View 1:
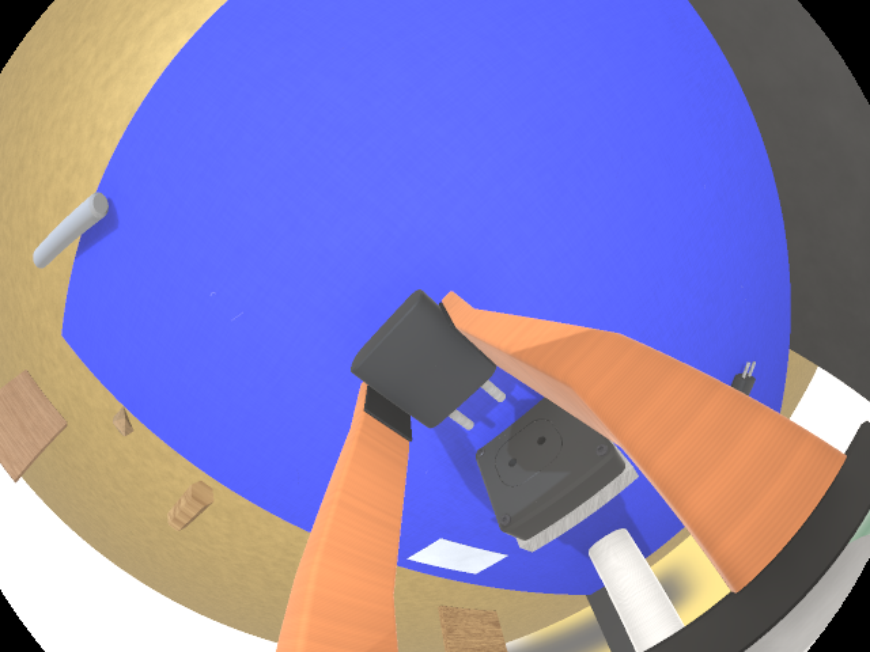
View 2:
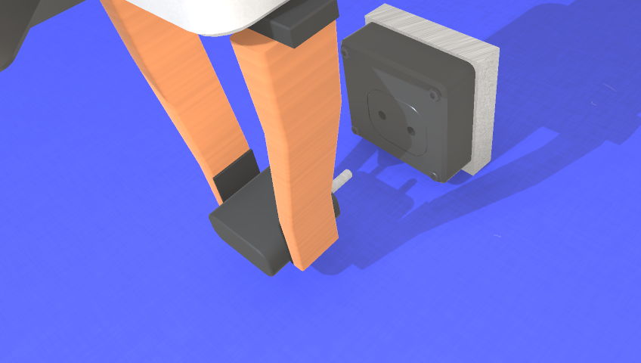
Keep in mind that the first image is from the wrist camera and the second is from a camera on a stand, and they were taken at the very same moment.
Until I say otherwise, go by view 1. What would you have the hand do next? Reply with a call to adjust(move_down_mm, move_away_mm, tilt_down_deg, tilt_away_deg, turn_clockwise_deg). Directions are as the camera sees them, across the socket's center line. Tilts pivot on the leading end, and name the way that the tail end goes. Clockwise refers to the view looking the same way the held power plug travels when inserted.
adjust(1.4, 1.6, -2, -3, 0)
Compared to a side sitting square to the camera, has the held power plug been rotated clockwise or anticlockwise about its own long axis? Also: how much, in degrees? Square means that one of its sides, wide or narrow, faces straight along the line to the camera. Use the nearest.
clockwise, 17°
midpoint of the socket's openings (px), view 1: (526, 451)
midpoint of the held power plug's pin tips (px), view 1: (486, 412)
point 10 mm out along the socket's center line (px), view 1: (517, 443)
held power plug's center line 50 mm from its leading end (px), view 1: (400, 343)
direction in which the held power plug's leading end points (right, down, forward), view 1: [0.72, 0.62, 0.30]
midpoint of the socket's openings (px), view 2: (396, 123)
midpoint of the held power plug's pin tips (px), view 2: (334, 163)
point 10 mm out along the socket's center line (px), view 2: (382, 133)
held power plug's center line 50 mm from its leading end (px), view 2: (253, 232)
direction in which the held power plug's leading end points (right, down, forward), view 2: [0.69, -0.60, 0.41]
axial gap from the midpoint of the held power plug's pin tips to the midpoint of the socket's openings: 40 mm
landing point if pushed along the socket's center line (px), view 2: (393, 119)
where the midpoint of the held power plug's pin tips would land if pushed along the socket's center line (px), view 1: (530, 451)
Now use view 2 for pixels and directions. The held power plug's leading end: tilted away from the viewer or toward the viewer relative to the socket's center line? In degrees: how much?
away, 1°
